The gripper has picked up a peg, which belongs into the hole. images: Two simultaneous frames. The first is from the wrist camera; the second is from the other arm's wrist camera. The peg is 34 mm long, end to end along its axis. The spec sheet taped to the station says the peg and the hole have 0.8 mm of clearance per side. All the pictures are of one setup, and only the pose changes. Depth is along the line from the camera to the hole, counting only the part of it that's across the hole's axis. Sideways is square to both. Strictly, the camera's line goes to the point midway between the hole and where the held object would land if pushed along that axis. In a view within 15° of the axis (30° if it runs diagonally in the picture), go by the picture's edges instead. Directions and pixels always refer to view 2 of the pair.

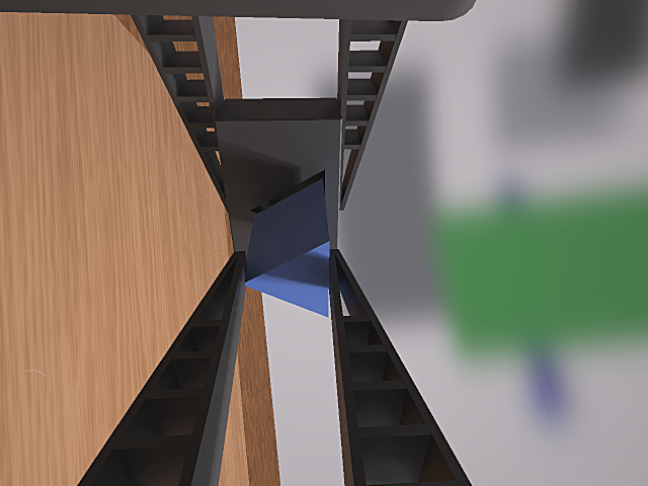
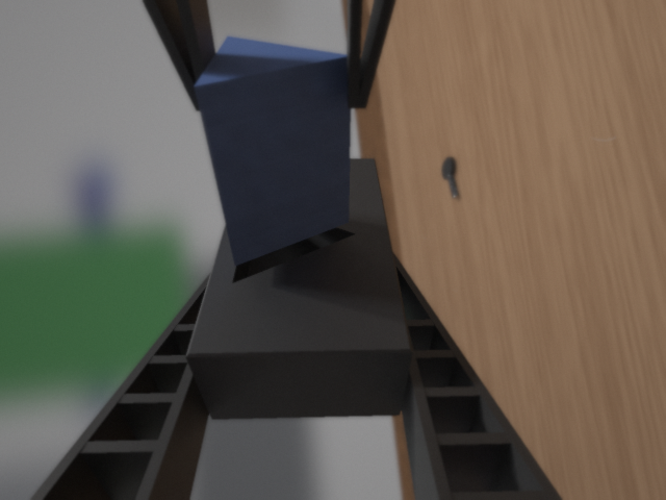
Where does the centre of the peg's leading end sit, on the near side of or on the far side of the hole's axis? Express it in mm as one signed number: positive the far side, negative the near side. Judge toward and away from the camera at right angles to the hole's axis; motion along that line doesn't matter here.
0.0
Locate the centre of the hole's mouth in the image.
(280, 235)
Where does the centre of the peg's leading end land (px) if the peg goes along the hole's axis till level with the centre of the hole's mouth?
(280, 235)

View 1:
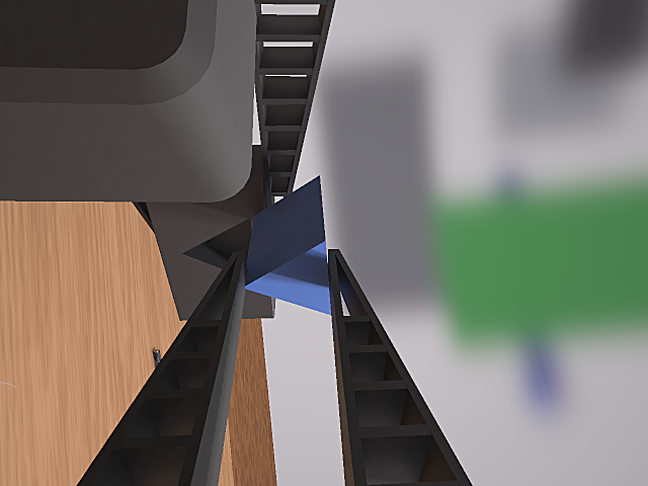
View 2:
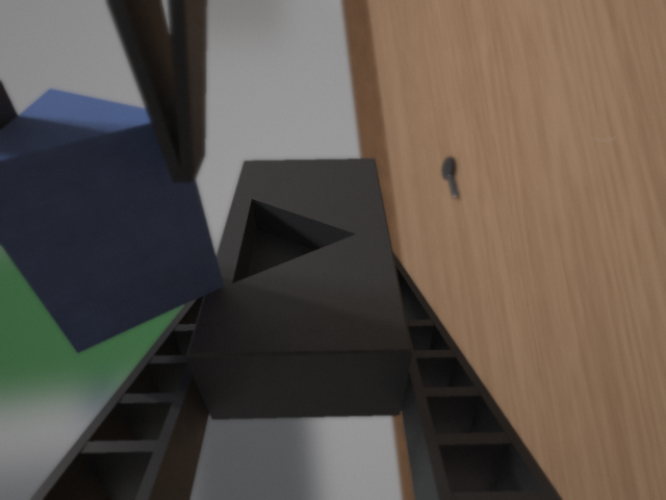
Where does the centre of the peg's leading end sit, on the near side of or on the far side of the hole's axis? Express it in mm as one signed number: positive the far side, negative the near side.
-6.8
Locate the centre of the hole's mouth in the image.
(280, 235)
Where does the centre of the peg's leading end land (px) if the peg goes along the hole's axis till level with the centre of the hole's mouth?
(144, 292)

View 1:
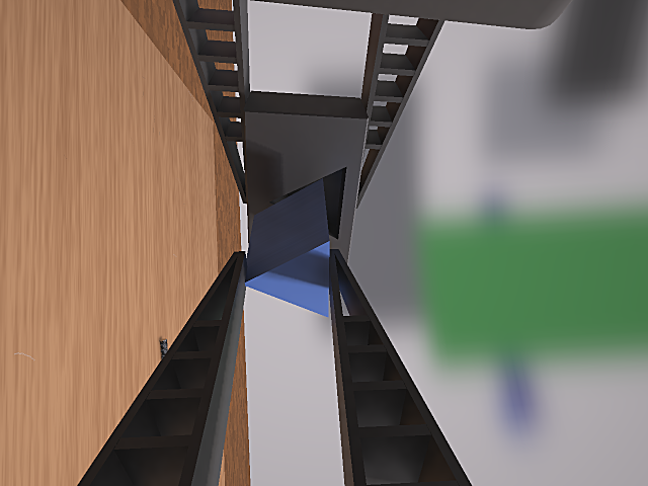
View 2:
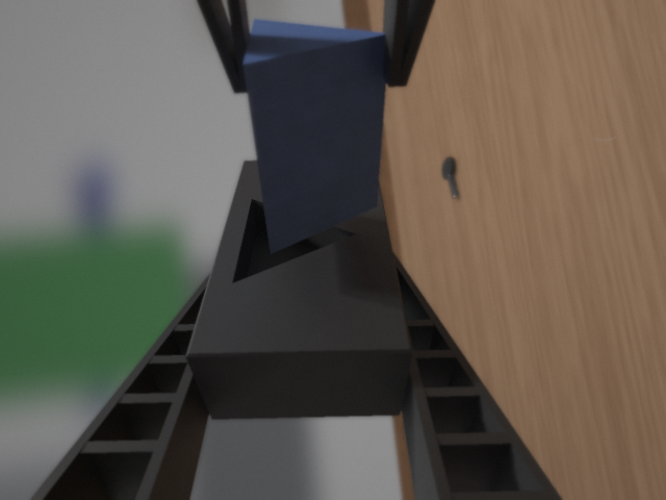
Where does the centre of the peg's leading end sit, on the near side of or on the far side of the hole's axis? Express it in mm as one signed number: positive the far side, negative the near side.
0.0
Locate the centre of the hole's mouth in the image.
(280, 235)
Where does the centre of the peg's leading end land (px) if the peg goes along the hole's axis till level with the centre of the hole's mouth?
(308, 233)
